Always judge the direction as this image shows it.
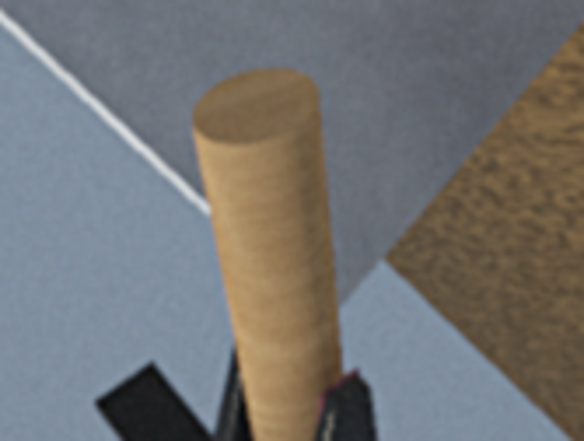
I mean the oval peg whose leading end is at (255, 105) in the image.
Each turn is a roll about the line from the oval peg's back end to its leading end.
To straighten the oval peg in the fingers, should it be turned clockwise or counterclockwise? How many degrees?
18 deg counterclockwise

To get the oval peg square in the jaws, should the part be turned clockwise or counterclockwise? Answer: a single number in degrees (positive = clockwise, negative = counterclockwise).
-18
